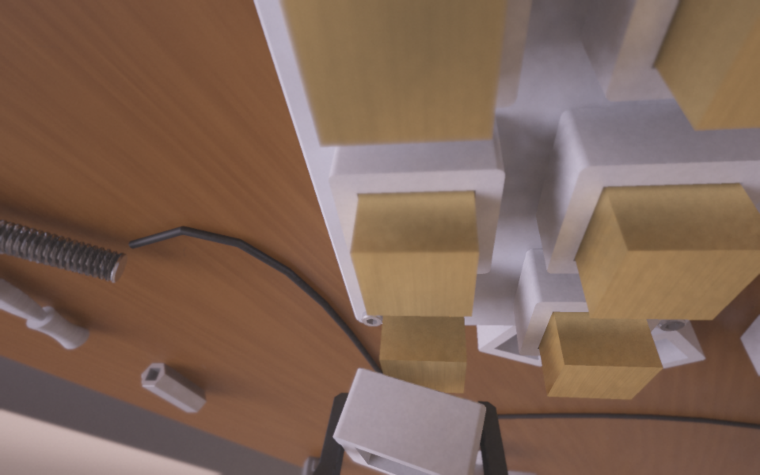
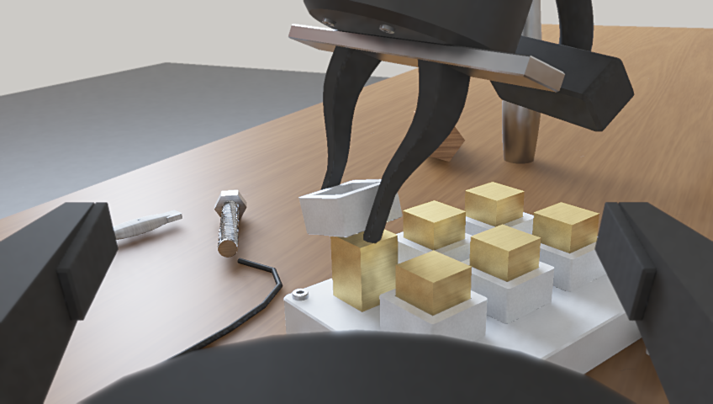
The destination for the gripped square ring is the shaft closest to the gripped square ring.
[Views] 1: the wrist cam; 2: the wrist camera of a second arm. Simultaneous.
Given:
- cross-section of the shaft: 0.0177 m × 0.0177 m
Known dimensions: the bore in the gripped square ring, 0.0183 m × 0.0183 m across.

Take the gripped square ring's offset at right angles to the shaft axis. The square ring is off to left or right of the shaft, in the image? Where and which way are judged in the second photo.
Left
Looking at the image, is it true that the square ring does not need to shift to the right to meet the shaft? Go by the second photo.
No
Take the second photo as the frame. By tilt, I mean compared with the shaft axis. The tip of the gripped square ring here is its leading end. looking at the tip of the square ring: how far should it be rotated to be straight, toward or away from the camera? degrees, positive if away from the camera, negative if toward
+10°
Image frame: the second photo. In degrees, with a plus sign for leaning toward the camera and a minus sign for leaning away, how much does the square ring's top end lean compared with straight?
-10°
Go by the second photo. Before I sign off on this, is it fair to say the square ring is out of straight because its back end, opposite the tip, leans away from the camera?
Yes
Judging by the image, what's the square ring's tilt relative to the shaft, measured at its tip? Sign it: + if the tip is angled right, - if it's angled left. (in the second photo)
11°
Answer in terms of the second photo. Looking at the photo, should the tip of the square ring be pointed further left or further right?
It should be pointed further left.
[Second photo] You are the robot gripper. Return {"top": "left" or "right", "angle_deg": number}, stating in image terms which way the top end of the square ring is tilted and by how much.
{"top": "left", "angle_deg": 11}
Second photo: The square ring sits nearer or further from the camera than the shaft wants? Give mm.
Nearer, 2.0 mm.
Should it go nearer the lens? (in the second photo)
No
